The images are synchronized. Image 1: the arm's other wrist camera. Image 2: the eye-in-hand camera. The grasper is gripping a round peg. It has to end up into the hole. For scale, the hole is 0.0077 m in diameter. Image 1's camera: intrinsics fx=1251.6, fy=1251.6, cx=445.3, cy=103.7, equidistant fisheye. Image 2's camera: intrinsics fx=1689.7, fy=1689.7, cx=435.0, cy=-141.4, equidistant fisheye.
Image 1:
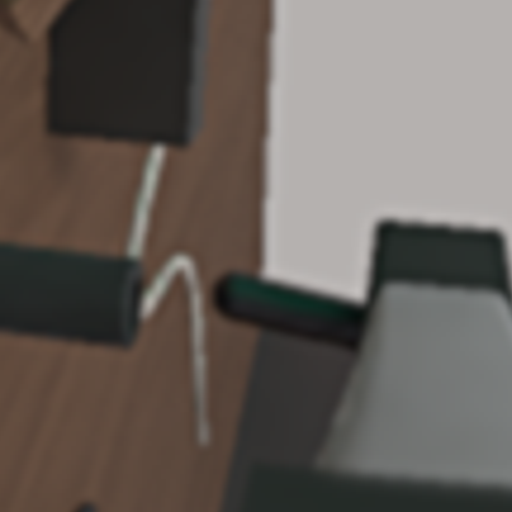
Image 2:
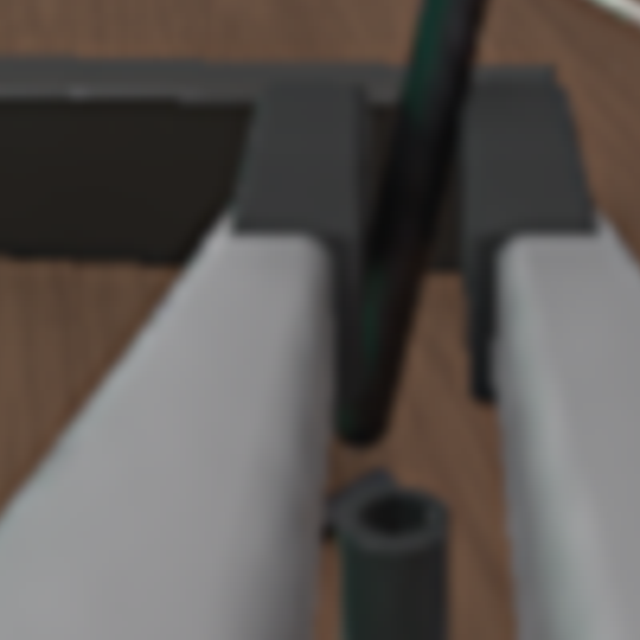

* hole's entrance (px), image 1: x=136, y=304
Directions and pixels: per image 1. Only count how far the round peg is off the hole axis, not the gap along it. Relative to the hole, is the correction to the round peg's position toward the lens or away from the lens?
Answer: Away from the lens
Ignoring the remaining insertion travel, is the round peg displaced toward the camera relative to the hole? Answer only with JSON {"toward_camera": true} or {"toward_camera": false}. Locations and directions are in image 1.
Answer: {"toward_camera": true}
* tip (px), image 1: x=211, y=289
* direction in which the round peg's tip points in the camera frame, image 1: [-0.94, -0.26, -0.21]
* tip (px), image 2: x=353, y=446
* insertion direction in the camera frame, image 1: [-0.99, -0.09, -0.04]
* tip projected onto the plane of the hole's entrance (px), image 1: x=133, y=281
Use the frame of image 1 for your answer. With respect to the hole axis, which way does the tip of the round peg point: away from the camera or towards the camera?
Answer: towards
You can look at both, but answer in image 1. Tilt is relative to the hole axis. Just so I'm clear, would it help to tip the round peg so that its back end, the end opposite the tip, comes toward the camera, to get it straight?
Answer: Yes
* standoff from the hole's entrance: 10 mm
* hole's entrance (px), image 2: x=394, y=514
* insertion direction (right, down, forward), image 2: [0.00, 0.97, 0.24]
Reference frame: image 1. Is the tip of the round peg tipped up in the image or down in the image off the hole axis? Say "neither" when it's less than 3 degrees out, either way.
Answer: up
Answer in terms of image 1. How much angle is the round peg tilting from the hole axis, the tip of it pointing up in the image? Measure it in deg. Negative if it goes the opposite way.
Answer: 8.1
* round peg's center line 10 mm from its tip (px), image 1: x=287, y=308
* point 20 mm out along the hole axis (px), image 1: x=288, y=320
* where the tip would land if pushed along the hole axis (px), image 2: x=355, y=524
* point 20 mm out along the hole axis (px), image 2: x=392, y=355
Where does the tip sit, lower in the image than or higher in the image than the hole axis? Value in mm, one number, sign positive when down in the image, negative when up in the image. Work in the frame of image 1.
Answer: -3
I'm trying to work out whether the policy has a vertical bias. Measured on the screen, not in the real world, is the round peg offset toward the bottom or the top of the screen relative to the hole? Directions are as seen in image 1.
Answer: Top
